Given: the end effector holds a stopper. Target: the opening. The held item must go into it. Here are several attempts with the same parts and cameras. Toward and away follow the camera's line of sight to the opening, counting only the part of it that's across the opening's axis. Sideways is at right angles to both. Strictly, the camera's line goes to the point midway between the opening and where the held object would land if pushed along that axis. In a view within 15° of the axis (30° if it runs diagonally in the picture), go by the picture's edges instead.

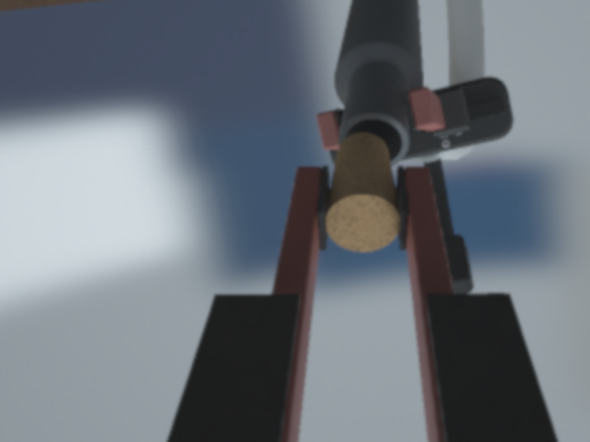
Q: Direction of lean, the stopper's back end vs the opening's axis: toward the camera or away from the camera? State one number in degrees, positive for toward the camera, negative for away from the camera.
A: 5
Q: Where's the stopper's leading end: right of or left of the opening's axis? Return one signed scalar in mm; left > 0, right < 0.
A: 3.4
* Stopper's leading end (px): (363, 155)
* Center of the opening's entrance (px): (373, 143)
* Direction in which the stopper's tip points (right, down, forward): [-0.01, -0.60, 0.80]

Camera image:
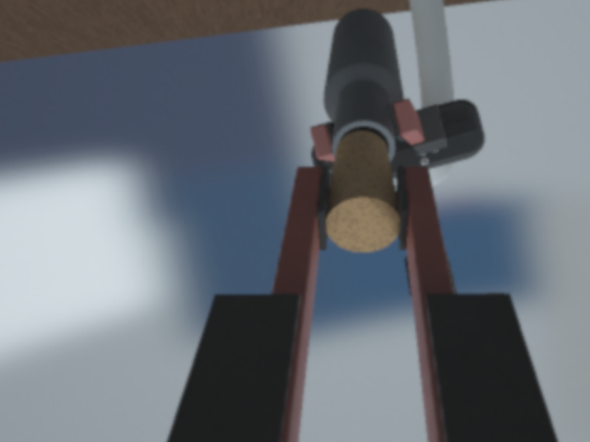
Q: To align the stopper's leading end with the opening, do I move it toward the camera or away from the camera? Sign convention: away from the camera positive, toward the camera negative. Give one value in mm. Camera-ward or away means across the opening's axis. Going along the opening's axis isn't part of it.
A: 11.9
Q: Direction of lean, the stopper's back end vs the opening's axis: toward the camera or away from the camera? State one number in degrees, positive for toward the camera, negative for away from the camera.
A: -2
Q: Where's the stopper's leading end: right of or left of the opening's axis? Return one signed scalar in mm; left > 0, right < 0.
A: 0.8
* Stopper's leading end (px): (361, 153)
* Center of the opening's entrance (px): (363, 148)
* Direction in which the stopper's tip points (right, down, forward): [-0.03, -0.63, 0.77]

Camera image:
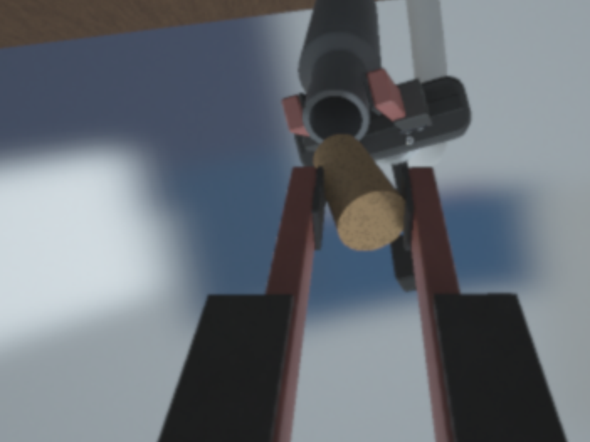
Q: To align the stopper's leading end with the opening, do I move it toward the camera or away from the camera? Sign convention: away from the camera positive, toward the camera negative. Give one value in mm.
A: -1.5
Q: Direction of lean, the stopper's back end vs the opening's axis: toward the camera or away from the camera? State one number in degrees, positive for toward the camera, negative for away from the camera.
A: 4
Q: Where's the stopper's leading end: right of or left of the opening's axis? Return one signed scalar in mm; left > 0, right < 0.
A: -2.2
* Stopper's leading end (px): (338, 157)
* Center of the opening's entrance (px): (335, 120)
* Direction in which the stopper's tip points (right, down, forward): [-0.32, -0.56, 0.76]

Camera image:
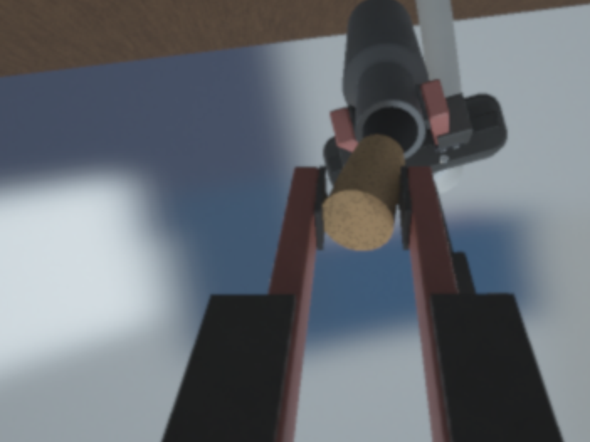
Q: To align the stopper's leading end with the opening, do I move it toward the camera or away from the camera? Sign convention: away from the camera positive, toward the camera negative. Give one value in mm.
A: -3.8
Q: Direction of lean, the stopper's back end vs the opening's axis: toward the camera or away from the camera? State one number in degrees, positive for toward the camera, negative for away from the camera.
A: 2
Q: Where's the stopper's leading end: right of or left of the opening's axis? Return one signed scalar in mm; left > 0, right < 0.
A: 4.8
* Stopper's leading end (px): (379, 157)
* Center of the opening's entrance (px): (390, 132)
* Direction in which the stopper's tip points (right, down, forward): [0.19, -0.56, 0.81]

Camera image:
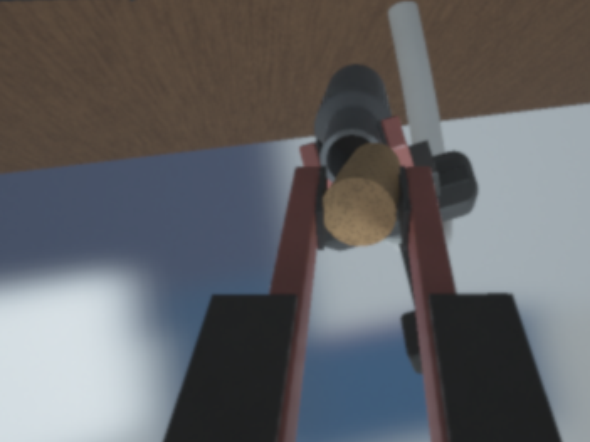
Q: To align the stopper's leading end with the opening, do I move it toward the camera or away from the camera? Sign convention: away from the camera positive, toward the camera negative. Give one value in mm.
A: 4.5
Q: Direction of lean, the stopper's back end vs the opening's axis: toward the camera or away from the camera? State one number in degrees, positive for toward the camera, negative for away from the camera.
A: -1
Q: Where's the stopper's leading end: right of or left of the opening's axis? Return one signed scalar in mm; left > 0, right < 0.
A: -8.7
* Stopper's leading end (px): (375, 167)
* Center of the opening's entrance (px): (352, 159)
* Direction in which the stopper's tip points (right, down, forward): [0.14, -0.40, 0.90]

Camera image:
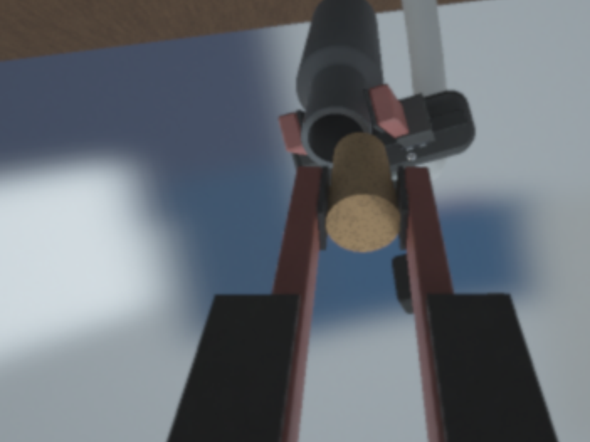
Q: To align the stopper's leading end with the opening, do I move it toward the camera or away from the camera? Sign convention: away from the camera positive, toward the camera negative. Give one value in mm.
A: -1.5
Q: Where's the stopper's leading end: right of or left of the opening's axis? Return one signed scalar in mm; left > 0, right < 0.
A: -8.7
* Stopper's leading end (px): (360, 155)
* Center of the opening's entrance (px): (336, 139)
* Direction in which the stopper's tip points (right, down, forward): [-0.04, -0.60, 0.80]

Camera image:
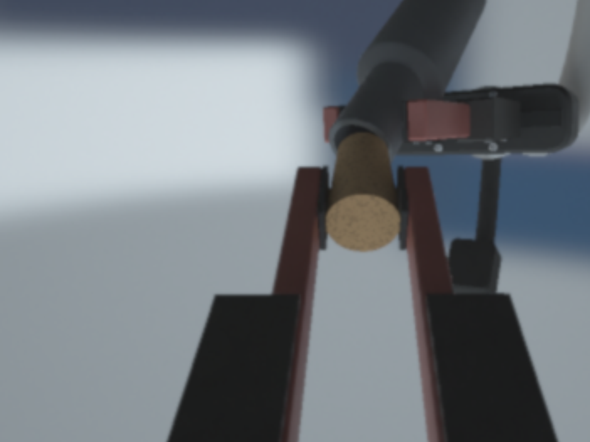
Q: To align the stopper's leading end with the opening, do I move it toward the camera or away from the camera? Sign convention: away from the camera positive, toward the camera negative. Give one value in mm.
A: 4.1
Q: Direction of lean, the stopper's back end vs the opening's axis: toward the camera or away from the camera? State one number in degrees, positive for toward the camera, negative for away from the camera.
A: 19
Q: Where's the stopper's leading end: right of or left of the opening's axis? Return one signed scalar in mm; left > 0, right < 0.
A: -2.3
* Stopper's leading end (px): (363, 155)
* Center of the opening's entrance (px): (359, 147)
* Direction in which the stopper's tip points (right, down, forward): [-0.01, -0.60, 0.80]

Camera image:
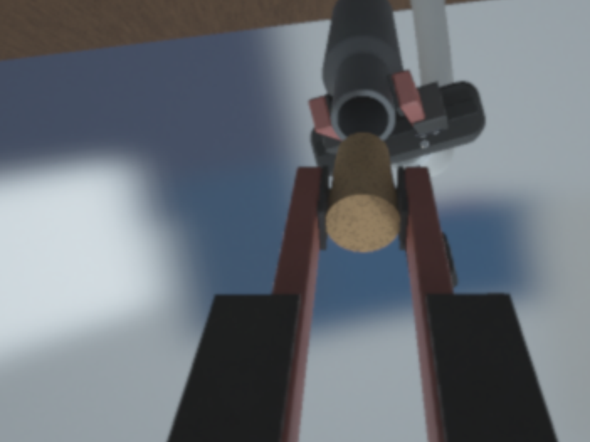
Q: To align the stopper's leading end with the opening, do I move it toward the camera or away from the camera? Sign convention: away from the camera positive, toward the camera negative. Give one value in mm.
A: 0.0
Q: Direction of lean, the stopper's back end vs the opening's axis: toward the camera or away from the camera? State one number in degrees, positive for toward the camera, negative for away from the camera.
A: 0
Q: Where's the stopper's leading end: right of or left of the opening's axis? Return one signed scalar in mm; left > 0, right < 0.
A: 0.0
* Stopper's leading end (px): (363, 155)
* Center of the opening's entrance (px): (362, 119)
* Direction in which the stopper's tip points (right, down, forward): [-0.01, -0.60, 0.80]
